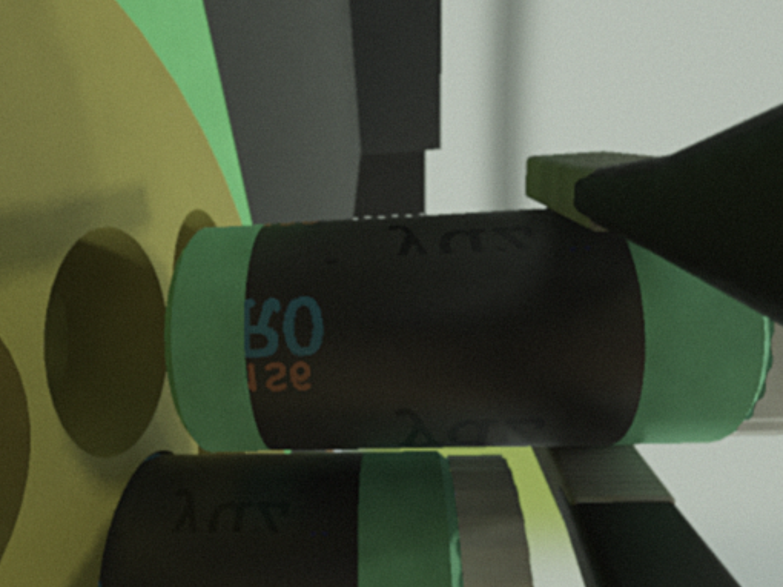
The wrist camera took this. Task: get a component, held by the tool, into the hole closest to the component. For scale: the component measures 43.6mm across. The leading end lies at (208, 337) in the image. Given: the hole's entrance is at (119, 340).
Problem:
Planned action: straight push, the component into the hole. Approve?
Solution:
Yes. It's lined up and straight, so push it straight in.
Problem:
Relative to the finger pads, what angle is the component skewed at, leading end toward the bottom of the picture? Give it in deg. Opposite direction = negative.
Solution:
0
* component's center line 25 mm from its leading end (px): (333, 333)
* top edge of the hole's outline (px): (118, 229)
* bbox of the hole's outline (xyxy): [44, 226, 168, 457]
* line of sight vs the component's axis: 70°
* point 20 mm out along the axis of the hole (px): (215, 336)
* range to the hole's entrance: 11.7 cm
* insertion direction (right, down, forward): [-1.00, 0.04, 0.09]
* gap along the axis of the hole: 18.8 mm
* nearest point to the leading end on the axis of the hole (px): (209, 336)
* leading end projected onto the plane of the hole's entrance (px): (118, 341)
